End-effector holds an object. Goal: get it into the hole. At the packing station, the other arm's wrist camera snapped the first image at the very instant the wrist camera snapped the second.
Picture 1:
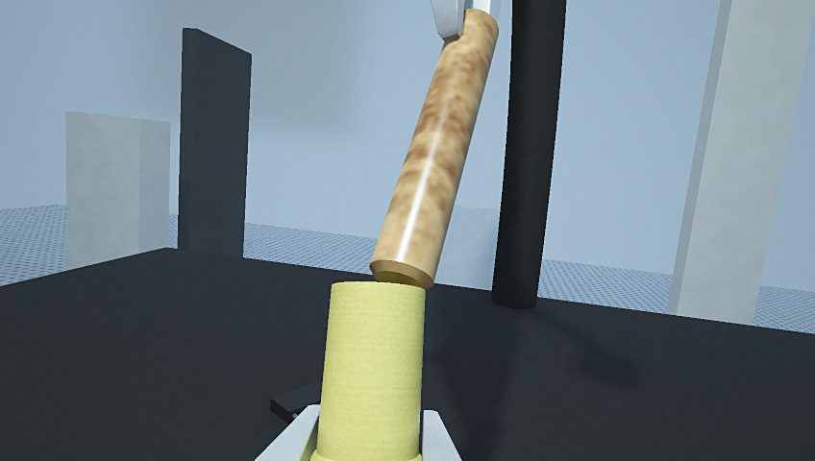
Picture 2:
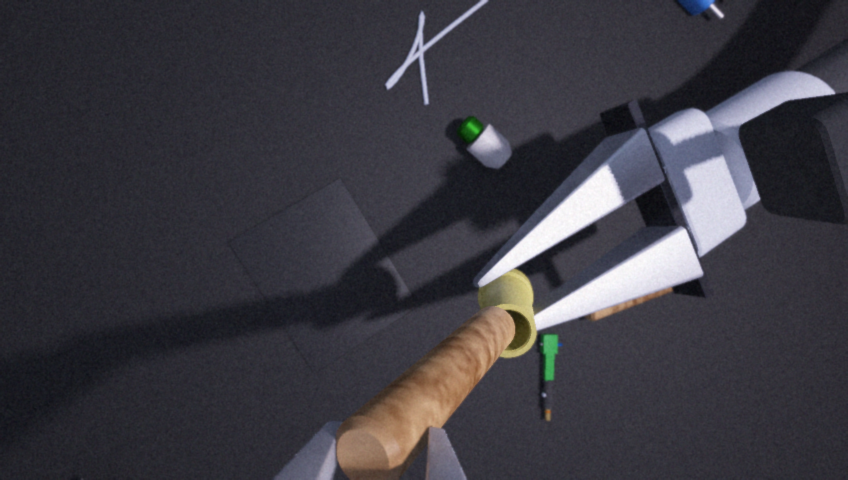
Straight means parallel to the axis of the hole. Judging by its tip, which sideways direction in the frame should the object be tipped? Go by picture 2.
Left
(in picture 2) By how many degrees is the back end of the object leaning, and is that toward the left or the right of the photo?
17°, toward the left.
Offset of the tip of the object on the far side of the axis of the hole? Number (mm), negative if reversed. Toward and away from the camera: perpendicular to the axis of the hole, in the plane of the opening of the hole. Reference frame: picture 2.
-3
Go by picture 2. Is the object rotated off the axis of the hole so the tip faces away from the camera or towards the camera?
away
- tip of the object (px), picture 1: (399, 282)
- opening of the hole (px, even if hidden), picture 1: (378, 288)
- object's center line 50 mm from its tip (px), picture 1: (443, 132)
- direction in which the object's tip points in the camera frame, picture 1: [-0.25, 0.86, -0.45]
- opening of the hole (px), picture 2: (507, 331)
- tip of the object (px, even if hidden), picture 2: (495, 325)
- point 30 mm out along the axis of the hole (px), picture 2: (509, 367)
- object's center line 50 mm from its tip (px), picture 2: (447, 373)
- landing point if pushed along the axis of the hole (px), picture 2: (495, 323)
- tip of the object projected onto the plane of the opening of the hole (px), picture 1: (398, 290)
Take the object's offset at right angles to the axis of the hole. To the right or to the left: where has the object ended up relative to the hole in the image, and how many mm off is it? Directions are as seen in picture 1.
To the right, 5 mm
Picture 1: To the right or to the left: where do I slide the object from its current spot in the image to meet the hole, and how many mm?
To the left, 5 mm
